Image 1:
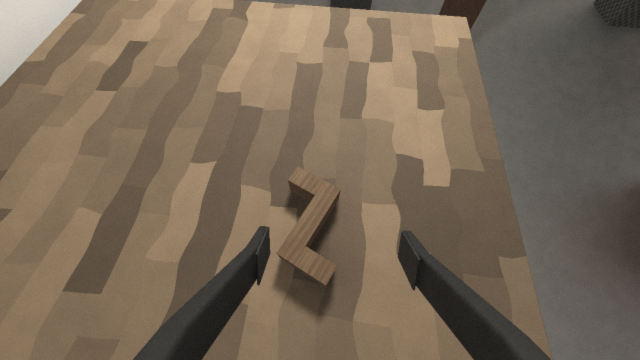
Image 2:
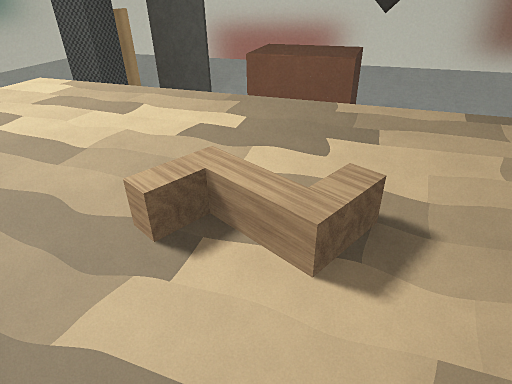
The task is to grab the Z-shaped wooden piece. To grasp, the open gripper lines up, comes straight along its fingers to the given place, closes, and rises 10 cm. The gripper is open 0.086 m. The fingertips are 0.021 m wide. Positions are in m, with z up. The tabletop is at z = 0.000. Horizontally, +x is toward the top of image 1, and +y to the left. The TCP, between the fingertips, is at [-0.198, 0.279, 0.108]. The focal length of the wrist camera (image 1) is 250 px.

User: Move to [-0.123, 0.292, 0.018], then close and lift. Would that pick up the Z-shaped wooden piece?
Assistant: Yes

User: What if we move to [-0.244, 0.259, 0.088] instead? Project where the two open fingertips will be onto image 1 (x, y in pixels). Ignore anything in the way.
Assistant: [299, 318] and [430, 322]

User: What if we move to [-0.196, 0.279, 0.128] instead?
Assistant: [264, 229] and [408, 233]

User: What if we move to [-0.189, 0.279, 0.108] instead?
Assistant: [271, 227] and [397, 231]

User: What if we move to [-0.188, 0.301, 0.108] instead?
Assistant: [238, 225] and [364, 228]
